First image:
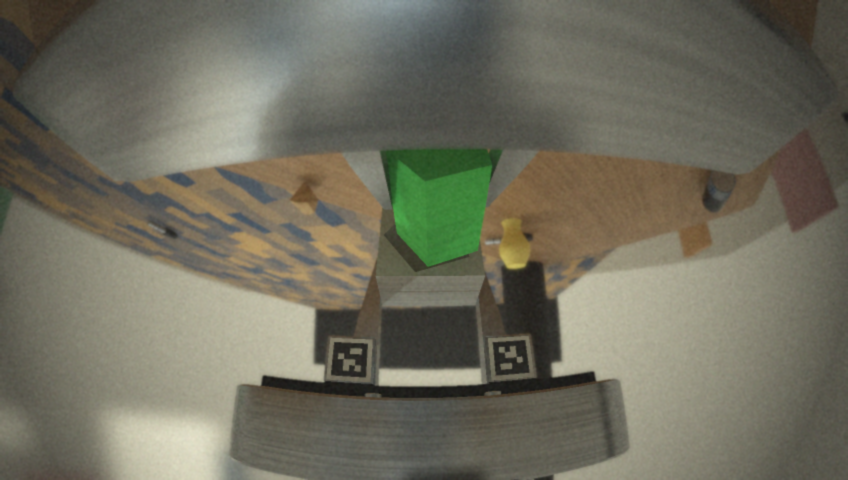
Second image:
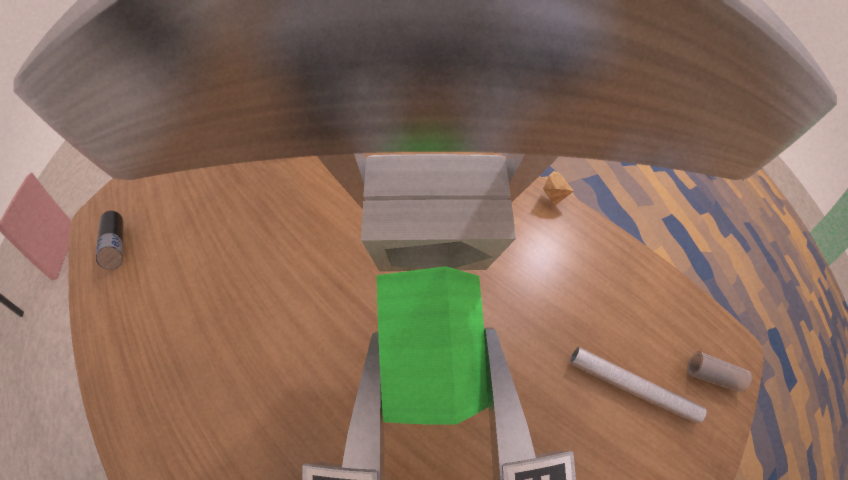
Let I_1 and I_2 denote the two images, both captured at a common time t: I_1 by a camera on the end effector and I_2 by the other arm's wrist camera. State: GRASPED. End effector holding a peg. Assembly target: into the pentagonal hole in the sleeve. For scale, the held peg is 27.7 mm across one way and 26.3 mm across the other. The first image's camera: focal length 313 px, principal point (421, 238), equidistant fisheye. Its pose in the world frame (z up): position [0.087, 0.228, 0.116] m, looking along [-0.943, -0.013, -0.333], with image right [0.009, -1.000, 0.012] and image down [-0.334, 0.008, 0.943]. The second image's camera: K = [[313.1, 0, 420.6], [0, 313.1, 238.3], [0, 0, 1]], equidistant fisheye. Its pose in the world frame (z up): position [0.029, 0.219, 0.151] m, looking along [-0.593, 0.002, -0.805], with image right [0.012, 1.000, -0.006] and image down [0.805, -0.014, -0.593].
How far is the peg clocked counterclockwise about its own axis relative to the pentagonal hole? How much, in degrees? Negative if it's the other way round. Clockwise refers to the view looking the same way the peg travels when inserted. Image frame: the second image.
1
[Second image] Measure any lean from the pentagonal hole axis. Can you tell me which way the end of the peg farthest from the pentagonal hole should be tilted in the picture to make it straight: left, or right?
Left
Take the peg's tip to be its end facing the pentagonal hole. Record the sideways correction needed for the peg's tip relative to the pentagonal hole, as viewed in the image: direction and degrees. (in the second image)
Right, 2°
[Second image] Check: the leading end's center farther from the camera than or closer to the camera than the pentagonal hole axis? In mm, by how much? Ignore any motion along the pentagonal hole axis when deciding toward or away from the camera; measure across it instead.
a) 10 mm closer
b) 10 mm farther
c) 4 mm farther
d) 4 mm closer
d
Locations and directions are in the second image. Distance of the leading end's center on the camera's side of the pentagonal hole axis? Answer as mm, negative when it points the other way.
4
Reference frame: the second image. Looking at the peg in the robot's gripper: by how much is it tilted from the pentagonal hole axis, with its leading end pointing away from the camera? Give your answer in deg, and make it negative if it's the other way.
1
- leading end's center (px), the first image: (439, 231)
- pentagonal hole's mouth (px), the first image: (429, 234)
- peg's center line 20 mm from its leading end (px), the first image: (440, 188)
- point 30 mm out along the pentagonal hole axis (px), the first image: (432, 170)
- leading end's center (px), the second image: (425, 279)
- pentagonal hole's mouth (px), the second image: (435, 258)
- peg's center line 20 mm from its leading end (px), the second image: (429, 354)
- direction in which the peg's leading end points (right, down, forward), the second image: [-0.06, -0.95, 0.32]
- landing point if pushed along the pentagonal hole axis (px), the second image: (424, 254)
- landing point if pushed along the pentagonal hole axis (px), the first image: (438, 243)
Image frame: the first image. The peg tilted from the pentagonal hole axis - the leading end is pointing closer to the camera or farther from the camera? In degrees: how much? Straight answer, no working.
1 deg farther
